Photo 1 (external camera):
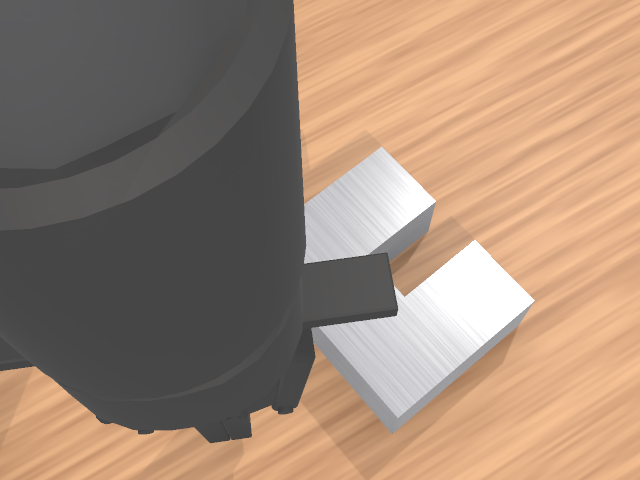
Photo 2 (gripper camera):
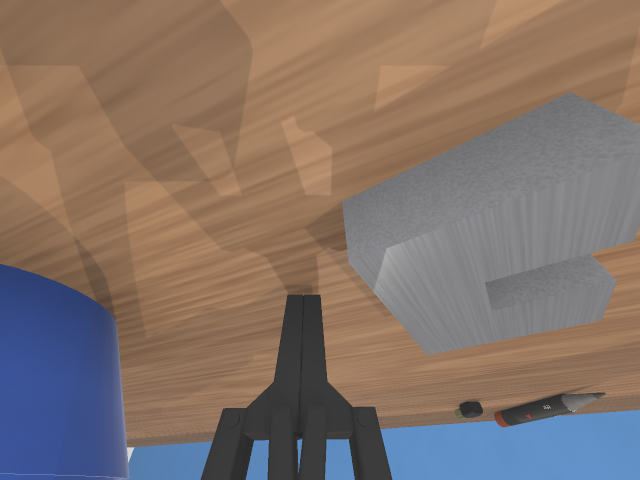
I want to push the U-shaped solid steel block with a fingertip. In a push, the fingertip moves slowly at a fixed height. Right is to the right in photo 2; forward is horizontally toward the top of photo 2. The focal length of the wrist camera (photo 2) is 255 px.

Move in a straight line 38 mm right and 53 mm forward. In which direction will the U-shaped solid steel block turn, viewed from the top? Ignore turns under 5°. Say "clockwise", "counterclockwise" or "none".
clockwise

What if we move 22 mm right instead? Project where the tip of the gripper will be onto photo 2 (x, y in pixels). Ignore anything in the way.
(351, 304)

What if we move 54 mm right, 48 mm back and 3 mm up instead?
(399, 350)
